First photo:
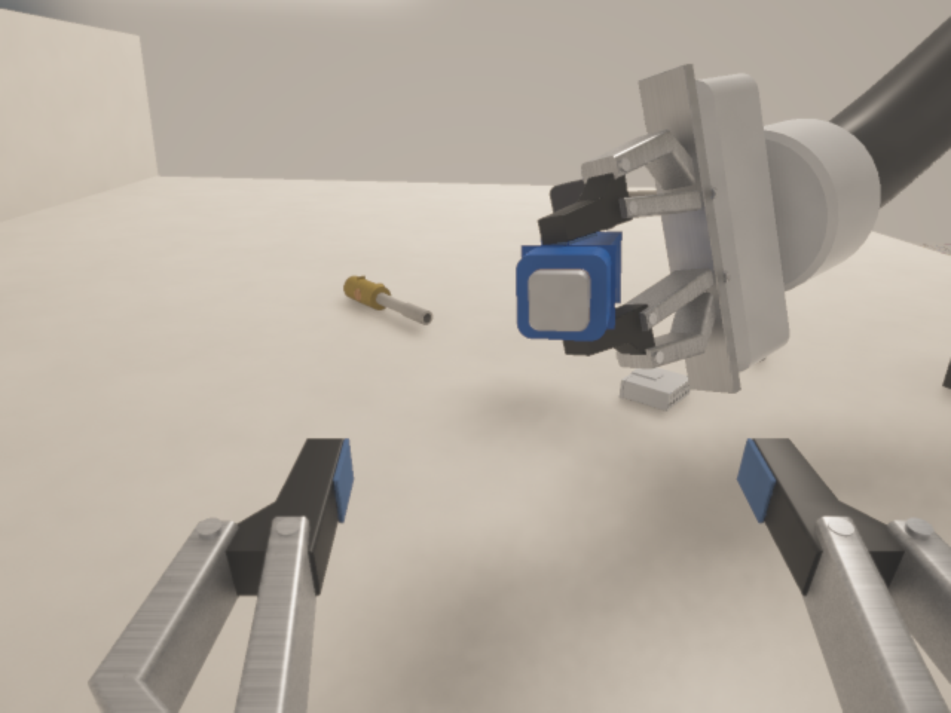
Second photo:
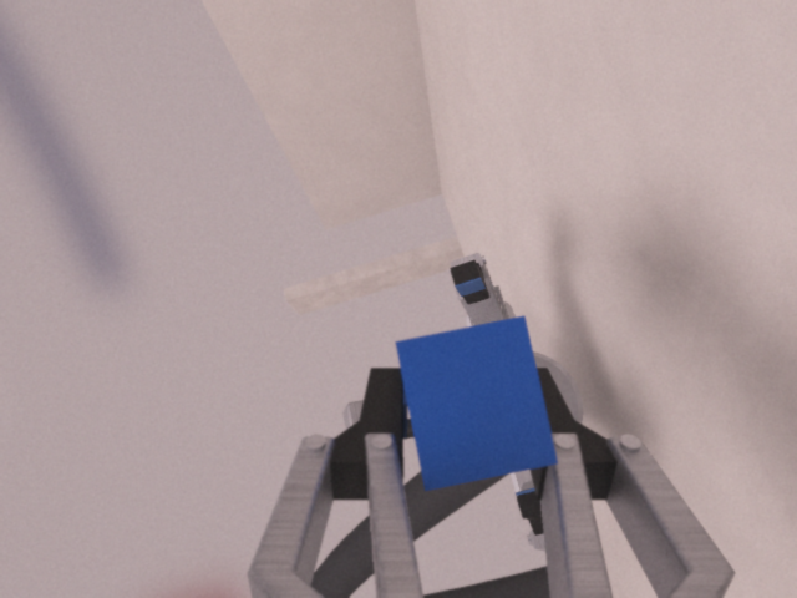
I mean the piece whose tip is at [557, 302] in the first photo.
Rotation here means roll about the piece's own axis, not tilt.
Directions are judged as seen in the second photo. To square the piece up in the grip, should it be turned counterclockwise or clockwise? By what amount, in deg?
Clockwise, 11°
